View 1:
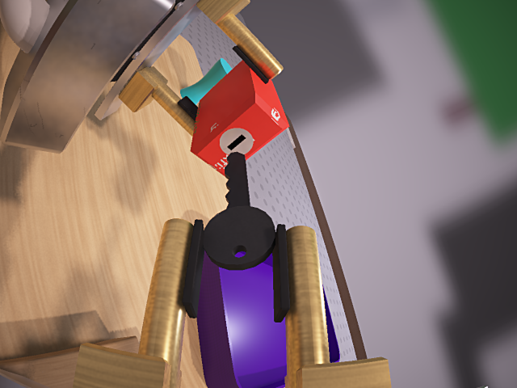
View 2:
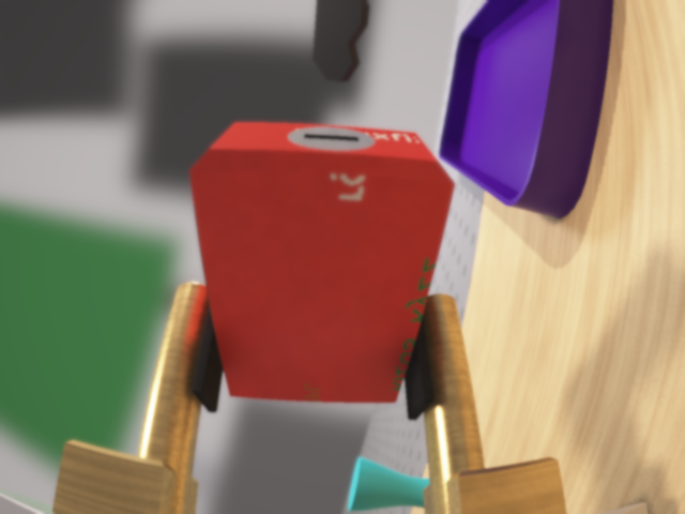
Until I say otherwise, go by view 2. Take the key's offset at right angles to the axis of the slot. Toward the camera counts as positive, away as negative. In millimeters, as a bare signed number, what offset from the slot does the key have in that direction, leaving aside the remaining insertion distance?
1.3
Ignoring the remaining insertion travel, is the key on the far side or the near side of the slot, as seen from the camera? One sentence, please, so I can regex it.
It is on the near side.
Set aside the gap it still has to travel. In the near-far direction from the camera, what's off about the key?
It's too near the camera.
